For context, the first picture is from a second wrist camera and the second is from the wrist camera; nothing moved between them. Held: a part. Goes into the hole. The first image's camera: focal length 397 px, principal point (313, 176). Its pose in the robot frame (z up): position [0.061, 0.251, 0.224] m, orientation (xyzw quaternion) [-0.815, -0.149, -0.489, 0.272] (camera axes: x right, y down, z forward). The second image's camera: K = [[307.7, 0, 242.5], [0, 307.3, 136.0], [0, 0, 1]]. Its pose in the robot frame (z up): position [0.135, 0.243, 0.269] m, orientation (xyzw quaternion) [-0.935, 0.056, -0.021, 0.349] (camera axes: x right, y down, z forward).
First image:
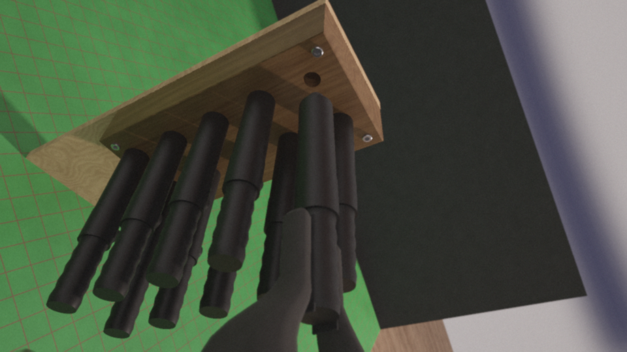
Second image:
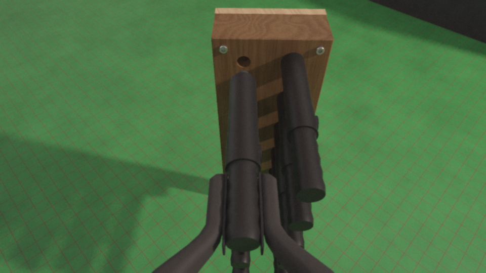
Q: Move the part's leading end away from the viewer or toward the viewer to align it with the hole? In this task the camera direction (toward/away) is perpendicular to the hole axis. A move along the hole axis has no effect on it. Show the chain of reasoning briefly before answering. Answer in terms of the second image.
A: The second image: tip at (242, 75), hole at (243, 62)
The first image: tip at (315, 98), hole at (311, 79)
Let g be the gap along the axis, d the offset away from the second image's camera, and s the offset to the right in the second image
s ≈ -0.1 mm
In the second image it looks 6.1 mm out along the axis: 0.58 g + 0.81 d = 6.1
In the first image it looks 1.9 mm across the axis (right is positive): -0.86 d + 0.52 s = 1.9
Solving: g = 13.7 mm, d = -2.3 mm
Answer: Away
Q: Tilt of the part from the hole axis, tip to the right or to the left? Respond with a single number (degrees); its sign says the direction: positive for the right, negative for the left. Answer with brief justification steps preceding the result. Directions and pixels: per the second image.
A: Tip at (242, 75)
50 mm back along its center line: (242, 160)
If it were straight, that would be at (239, 164)
The difference has a component of 3.2 px to the right
At about 2.85 px/mm, that's 3.2 / 2.85 = 1.1 mm
Its back end leans asin(1.1 / 50) = 1° that way, so its tip points to the left
Answer: -1
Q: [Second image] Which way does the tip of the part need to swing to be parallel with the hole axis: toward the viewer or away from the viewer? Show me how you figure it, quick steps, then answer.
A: Tip at (242, 75)
50 mm back along its center line: (242, 160)
If it were straight, that would be at (239, 164)
The difference has a component of 3.2 px toward the viewer
At about 1.68 px/mm, that's 3.2 / 1.68 = 1.9 mm
Its back end leans asin(1.9 / 50) = 2° that way, so its tip points away from the viewer
Answer: Toward
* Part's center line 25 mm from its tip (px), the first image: (316, 146)
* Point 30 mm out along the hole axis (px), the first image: (307, 130)
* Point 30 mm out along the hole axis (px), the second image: (242, 103)
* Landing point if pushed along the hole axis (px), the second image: (243, 58)
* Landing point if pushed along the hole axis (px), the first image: (317, 77)
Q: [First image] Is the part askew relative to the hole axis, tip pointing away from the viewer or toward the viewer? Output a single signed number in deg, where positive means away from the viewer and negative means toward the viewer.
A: 0
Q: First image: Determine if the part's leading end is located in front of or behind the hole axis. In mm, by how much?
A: In front, 1.3 mm
